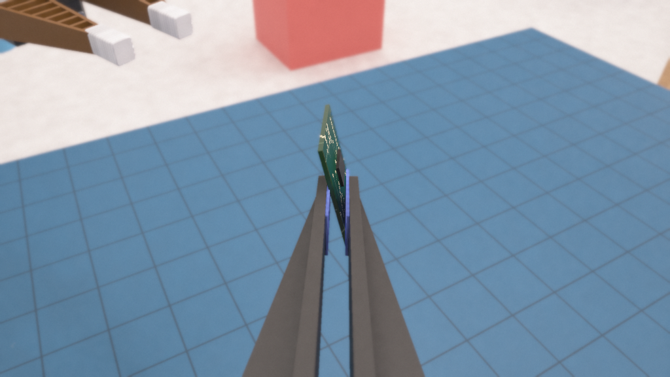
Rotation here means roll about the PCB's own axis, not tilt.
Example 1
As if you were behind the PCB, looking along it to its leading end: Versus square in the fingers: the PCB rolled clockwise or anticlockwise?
Anticlockwise
